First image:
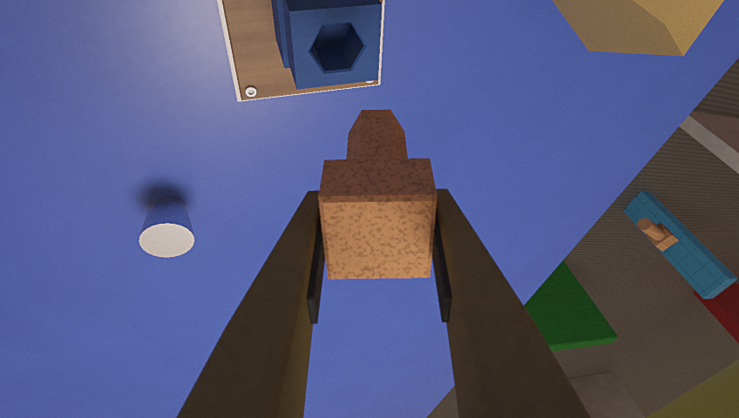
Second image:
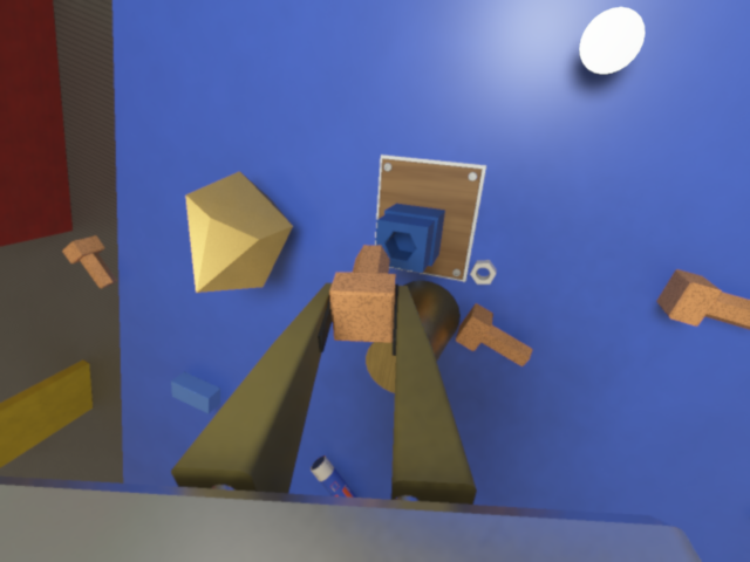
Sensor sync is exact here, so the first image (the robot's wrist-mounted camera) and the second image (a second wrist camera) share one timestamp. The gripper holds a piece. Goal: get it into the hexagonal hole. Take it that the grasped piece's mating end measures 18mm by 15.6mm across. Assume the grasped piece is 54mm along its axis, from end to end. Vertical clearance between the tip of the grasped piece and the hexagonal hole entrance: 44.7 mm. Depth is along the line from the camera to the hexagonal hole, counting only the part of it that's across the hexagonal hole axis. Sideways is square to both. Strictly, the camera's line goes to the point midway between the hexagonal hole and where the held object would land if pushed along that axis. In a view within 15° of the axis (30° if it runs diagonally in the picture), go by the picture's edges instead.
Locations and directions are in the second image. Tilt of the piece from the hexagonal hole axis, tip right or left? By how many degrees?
15° left
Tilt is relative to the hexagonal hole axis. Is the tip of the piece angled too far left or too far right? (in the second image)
Too far left
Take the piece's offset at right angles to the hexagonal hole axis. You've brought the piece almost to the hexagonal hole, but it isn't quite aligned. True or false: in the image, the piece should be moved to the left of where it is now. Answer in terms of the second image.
False
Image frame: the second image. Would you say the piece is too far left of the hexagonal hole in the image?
Yes
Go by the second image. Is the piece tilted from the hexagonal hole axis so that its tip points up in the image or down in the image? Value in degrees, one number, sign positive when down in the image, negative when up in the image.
-9
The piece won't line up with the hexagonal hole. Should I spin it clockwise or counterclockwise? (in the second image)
Spin it 2° clockwise.
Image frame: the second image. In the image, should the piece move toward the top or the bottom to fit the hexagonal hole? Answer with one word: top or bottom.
bottom
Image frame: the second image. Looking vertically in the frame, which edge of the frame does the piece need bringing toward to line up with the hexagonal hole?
The bottom edge
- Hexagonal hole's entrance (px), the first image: (337, 48)
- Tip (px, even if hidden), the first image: (376, 130)
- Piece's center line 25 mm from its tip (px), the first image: (377, 173)
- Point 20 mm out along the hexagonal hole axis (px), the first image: (350, 75)
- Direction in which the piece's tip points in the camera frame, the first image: [0.00, -0.61, 0.79]
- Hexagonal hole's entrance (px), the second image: (399, 246)
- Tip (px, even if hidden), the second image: (372, 257)
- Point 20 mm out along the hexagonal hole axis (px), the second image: (390, 255)
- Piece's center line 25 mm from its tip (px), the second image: (368, 282)
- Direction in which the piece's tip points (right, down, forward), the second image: [0.06, -0.53, 0.84]
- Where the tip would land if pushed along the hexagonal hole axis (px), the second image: (397, 236)
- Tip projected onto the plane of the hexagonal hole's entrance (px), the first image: (344, 63)
